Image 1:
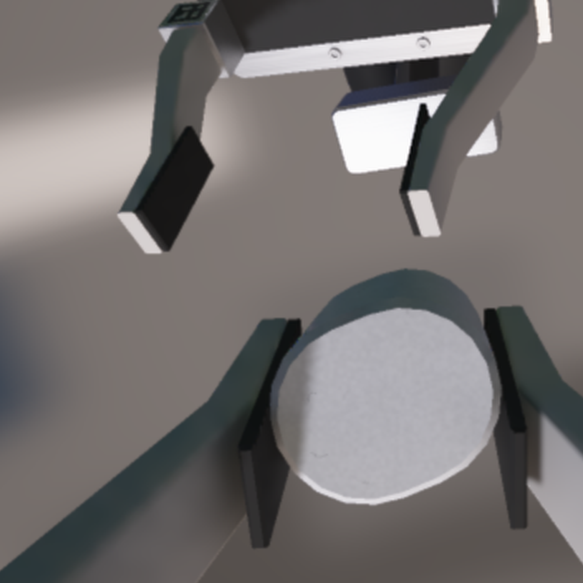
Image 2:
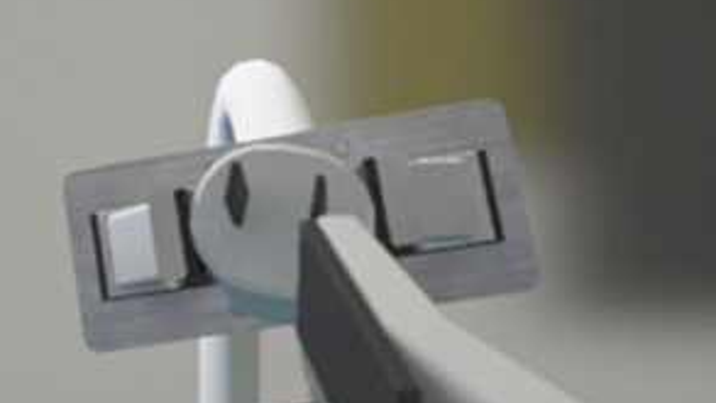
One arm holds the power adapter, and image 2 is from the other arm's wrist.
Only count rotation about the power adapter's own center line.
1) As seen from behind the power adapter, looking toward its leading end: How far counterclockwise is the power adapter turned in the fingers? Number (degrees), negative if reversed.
19.4
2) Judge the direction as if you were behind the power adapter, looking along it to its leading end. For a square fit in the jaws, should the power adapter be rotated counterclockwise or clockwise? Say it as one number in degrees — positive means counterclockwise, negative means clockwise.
-19.4
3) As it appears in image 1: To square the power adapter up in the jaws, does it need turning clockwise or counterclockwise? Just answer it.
clockwise
